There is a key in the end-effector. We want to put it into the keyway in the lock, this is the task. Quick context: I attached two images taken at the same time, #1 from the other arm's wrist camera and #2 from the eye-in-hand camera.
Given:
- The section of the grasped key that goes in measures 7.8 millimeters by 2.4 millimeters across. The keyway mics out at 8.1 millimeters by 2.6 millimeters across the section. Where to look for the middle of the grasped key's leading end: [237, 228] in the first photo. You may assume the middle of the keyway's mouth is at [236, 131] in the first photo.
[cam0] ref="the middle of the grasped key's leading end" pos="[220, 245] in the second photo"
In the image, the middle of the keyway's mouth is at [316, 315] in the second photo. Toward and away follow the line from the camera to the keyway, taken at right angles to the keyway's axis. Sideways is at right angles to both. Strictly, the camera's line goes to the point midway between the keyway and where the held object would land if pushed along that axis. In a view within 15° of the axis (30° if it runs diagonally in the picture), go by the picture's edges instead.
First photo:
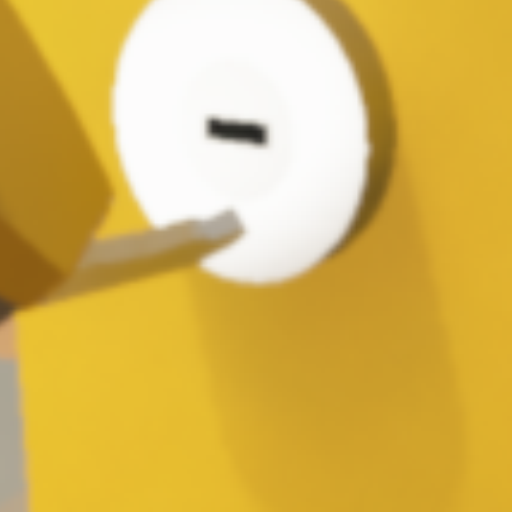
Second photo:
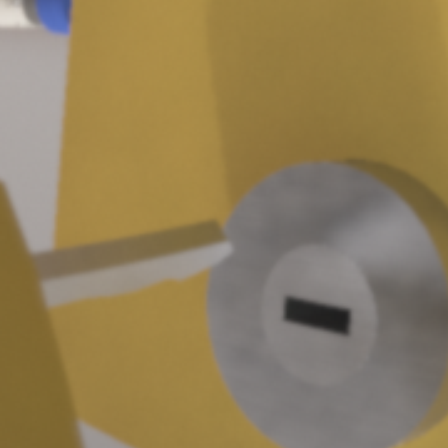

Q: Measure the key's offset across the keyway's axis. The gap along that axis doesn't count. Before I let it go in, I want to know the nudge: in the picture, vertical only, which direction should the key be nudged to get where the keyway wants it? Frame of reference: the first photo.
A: Up
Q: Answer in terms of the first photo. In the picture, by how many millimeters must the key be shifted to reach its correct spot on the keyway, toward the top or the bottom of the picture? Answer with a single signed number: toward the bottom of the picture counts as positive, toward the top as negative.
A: -8.4 mm
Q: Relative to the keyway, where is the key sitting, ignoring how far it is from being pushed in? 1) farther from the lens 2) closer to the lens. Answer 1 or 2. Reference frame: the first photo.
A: 2
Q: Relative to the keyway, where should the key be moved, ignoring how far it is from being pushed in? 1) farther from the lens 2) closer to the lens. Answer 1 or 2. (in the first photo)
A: 1
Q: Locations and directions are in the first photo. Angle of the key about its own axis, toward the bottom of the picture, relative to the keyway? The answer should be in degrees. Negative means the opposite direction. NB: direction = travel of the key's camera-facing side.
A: -39.0
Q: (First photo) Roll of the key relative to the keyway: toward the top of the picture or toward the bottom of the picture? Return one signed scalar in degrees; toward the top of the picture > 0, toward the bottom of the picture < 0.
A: +39.0
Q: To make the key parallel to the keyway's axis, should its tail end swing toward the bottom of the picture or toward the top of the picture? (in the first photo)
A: Down
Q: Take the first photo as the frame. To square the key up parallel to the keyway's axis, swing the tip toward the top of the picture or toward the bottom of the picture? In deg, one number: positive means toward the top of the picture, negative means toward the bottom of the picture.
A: +6.3
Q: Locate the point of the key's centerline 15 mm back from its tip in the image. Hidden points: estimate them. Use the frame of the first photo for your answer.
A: [130, 255]
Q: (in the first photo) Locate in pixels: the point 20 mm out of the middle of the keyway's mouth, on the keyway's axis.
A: [105, 183]
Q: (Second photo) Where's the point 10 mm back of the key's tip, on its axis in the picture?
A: [136, 265]
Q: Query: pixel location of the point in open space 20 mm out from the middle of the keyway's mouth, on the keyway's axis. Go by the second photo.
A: [145, 347]
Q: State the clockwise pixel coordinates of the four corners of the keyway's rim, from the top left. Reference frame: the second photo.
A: [285, 295], [351, 309], [349, 336], [283, 320]
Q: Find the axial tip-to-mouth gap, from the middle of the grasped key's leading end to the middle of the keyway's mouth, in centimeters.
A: 0.76
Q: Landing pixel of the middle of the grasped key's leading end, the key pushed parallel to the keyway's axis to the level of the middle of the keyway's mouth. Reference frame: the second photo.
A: [278, 239]
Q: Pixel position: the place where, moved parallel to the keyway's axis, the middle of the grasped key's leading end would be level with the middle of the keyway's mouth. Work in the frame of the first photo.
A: [284, 207]
